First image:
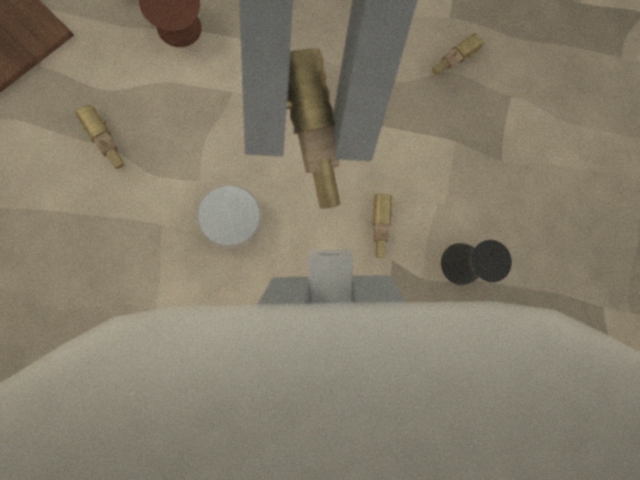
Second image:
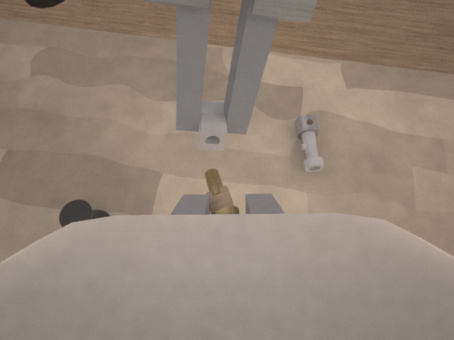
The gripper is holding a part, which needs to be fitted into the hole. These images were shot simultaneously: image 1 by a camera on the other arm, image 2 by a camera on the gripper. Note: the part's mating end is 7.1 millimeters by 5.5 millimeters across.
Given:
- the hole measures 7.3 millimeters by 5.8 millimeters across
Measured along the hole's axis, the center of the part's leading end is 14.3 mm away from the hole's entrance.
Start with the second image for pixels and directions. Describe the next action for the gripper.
Tilt the part's tail end 11° left and 4° away from the camera, pivoting on its leading end. Turn it 24° clockwise, as seen from its tail end. Shift the part 1.4 mm right and 7.8 mm toward the camera. Then push it straight in.
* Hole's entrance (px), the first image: [330, 253]
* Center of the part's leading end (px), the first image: [330, 206]
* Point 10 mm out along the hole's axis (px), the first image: [329, 221]
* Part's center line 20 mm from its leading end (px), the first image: [317, 145]
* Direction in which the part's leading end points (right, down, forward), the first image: [0.20, 0.96, 0.22]
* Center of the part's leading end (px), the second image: [211, 173]
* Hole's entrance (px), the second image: [212, 141]
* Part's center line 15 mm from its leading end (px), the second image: [218, 197]
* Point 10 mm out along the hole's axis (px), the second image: [213, 156]
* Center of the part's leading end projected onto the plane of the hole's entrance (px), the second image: [210, 151]
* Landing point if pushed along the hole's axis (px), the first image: [331, 249]
